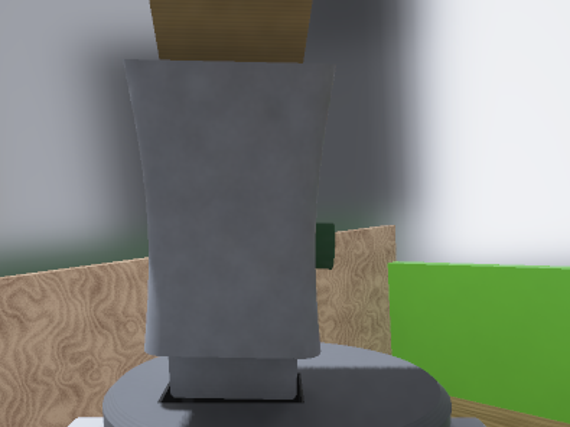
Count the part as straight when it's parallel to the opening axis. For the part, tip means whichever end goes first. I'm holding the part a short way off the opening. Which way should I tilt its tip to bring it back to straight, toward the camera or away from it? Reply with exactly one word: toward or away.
toward
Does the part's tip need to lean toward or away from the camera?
It needs to lean toward the camera.
